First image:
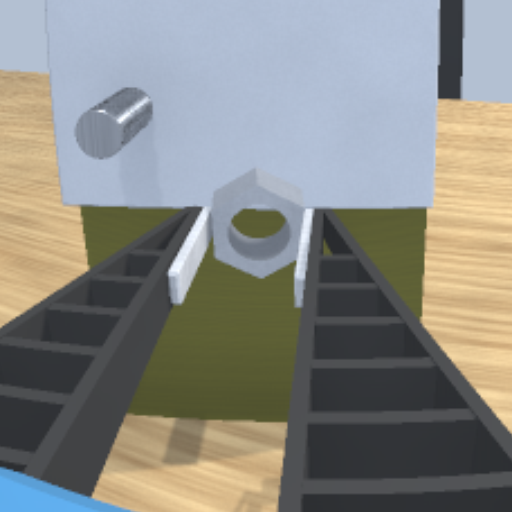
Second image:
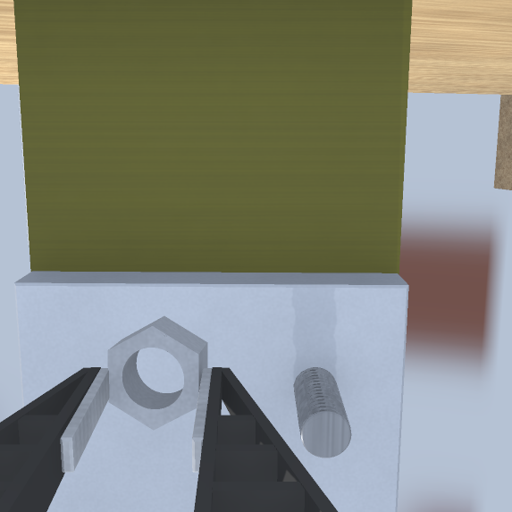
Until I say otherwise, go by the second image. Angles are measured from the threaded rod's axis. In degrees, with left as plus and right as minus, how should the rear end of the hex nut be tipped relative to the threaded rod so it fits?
-6°
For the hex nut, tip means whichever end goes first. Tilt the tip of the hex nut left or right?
Left
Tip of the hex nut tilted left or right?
Right
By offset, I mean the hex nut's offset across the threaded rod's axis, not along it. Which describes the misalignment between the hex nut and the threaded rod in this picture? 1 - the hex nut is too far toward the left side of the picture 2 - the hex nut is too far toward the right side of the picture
1
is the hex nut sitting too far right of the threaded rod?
no
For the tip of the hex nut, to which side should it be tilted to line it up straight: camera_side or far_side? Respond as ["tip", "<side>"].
["tip", "camera_side"]
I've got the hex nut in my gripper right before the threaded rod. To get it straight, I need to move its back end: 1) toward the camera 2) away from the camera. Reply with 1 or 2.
2
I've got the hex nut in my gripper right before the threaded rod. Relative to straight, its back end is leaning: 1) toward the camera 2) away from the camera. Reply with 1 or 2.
1
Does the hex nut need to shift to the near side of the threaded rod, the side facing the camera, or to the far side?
far
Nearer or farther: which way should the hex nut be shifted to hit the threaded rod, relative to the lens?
Farther
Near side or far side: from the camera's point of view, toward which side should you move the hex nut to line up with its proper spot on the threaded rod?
Far side
